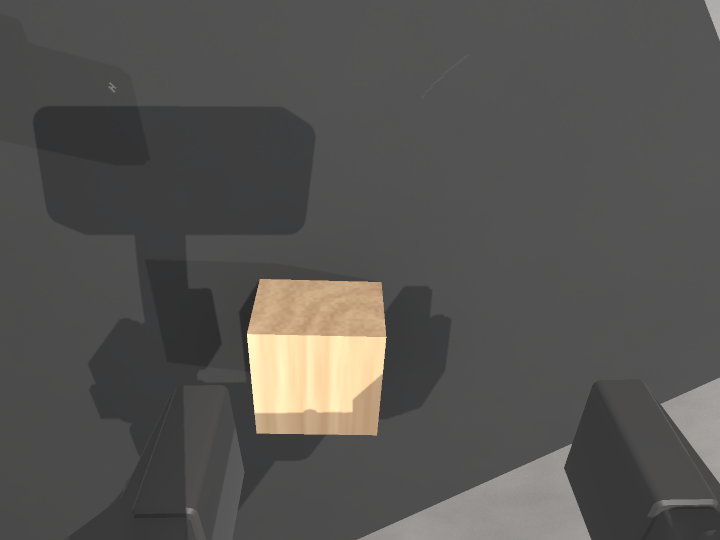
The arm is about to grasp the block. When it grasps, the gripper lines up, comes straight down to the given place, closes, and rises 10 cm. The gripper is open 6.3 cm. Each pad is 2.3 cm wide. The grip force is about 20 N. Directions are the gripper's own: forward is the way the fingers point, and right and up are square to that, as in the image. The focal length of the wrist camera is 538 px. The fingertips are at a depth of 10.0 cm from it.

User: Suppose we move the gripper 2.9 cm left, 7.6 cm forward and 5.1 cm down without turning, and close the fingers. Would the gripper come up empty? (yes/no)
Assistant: no

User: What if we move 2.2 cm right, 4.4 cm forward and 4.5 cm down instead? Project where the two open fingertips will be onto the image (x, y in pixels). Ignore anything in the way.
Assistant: (356, 409) and (565, 406)

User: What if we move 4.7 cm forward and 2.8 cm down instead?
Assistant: (278, 363) and (497, 360)

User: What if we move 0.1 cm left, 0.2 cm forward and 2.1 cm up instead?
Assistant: (216, 342) and (595, 338)

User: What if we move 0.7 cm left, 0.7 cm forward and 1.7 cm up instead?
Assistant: (191, 337) and (543, 333)

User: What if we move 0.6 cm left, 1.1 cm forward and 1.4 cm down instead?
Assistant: (225, 434) and (515, 430)

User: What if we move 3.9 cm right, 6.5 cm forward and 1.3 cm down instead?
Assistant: (409, 281) and (618, 279)

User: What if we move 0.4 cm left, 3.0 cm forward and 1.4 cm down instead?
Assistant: (249, 368) and (505, 365)

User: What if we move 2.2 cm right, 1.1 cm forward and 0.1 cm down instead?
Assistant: (353, 391) and (661, 387)
